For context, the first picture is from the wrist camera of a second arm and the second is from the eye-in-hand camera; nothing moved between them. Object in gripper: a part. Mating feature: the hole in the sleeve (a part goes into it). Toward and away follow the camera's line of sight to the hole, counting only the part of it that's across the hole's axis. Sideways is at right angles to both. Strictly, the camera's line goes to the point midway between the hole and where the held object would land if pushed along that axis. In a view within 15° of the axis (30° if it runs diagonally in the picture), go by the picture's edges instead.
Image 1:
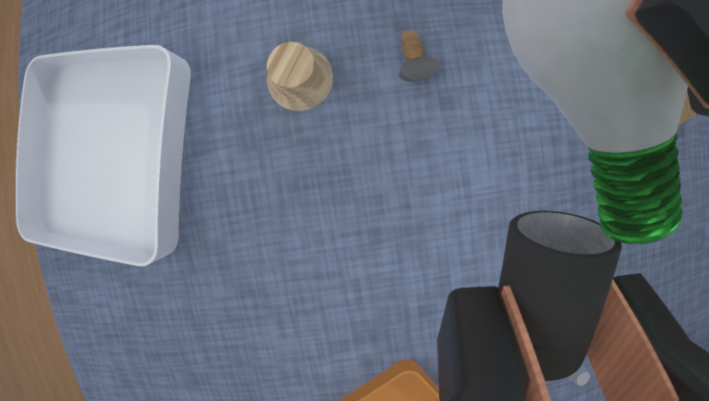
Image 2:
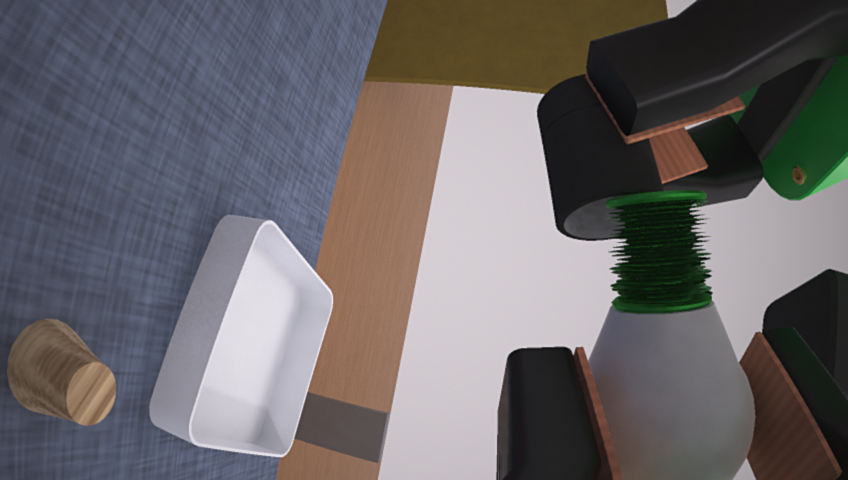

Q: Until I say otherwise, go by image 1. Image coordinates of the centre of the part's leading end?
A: [640, 220]
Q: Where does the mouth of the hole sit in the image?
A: [566, 231]
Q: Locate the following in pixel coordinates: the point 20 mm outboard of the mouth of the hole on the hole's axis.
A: [583, 118]
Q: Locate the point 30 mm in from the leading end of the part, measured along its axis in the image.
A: [613, 56]
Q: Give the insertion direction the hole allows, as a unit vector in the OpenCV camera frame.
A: [0.00, 0.95, 0.33]
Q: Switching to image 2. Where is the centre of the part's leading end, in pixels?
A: [655, 195]
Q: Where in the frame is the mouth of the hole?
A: [612, 218]
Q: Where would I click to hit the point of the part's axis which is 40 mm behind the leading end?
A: [658, 439]
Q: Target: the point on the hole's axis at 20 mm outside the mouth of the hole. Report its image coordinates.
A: [630, 325]
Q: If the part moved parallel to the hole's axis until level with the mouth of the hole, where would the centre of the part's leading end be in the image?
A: [651, 178]
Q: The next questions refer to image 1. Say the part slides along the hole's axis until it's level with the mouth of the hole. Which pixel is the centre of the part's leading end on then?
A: [636, 236]
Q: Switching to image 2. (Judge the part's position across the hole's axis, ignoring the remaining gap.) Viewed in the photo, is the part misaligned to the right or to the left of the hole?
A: Right
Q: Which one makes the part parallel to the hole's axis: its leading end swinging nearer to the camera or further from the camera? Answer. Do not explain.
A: Further
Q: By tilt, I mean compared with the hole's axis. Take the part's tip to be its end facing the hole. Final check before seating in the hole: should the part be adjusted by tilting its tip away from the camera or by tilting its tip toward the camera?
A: It should be adjusted by tilting its tip 21° away from the camera.
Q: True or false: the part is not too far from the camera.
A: True
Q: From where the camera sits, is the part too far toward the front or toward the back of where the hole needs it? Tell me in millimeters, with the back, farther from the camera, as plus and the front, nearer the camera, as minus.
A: -12.5 mm
